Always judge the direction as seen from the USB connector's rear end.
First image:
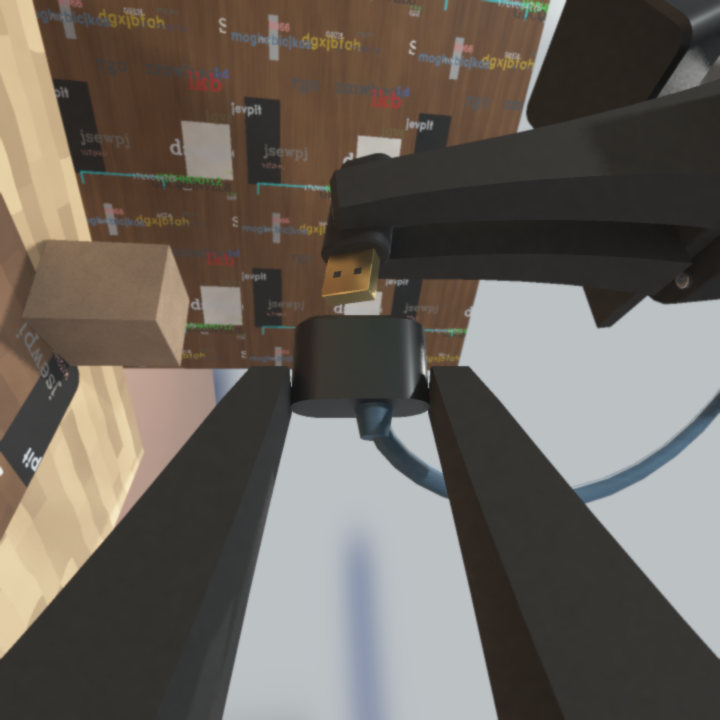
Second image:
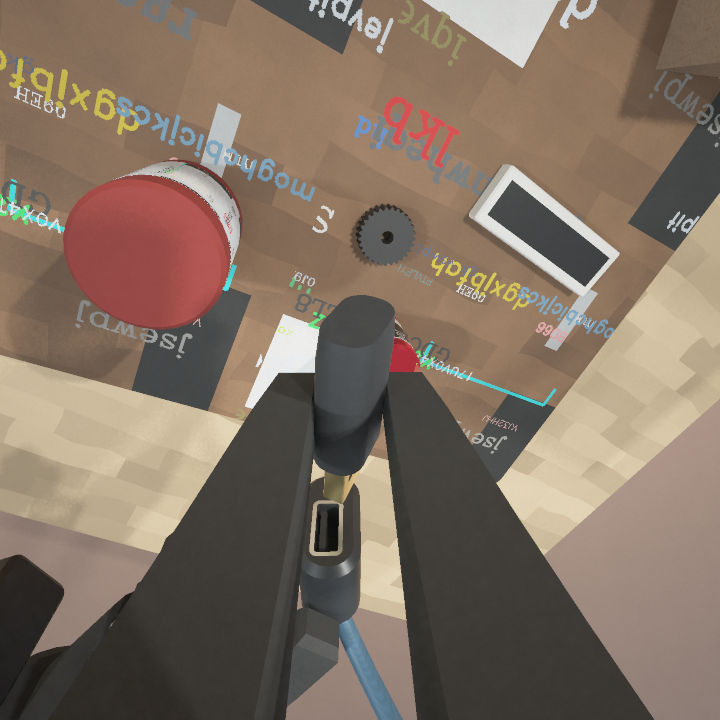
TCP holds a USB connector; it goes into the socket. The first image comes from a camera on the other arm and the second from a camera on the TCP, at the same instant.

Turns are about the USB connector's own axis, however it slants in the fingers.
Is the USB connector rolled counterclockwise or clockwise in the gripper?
Clockwise

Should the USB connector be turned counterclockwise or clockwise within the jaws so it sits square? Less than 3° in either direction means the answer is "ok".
Counterclockwise

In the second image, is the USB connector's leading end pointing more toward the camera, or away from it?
Away
